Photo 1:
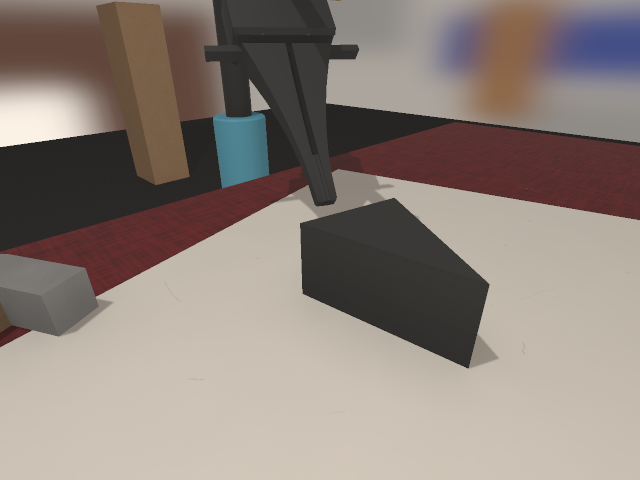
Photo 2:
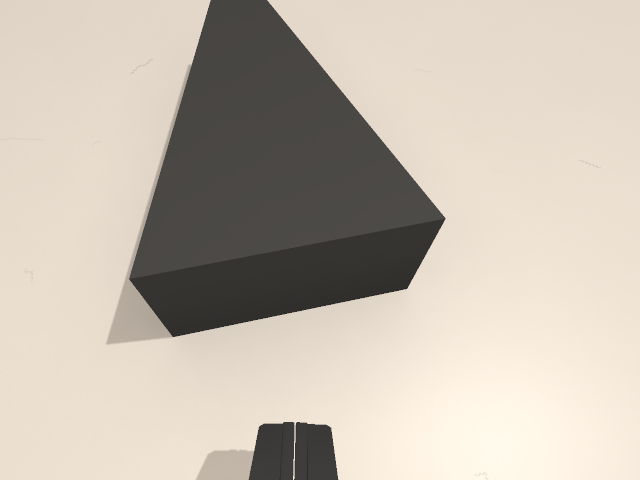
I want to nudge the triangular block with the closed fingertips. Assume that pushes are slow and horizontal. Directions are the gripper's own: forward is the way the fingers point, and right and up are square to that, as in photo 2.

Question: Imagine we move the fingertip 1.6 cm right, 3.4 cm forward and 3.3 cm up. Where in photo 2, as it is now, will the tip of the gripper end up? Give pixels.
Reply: (368, 217)

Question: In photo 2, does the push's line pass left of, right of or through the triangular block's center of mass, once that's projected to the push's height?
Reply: Right of it

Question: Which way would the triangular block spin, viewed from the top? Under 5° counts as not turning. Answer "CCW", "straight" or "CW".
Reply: CCW
